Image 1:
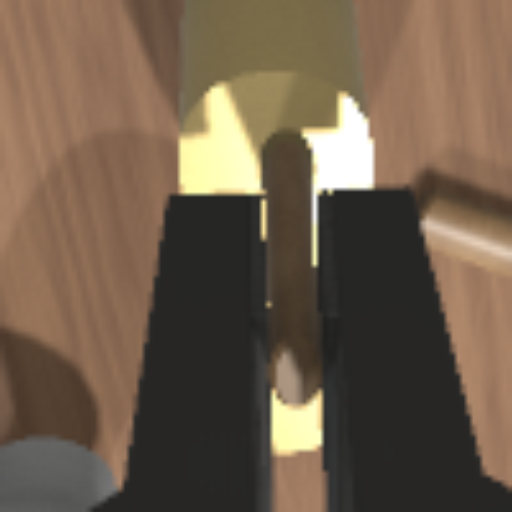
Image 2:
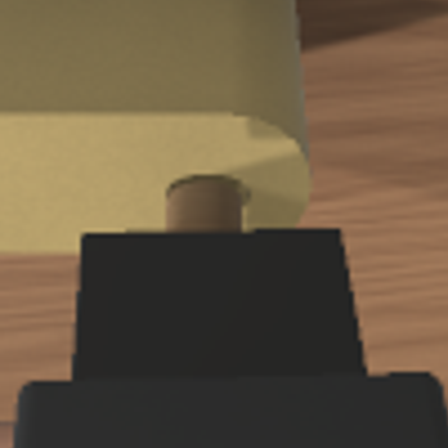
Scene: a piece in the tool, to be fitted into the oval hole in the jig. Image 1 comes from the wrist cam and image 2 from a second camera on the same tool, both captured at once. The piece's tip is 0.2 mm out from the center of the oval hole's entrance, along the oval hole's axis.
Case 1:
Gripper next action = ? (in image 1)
It's lined up and straight, so guide it straight in.
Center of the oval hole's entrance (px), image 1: [287, 169]
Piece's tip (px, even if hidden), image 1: [287, 173]
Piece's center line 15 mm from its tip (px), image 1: [291, 275]
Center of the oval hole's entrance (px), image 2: [207, 195]
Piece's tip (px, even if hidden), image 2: [204, 196]
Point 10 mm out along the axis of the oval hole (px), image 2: [207, 250]
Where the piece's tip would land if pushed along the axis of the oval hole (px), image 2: [204, 195]
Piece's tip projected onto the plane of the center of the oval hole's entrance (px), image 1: [287, 172]
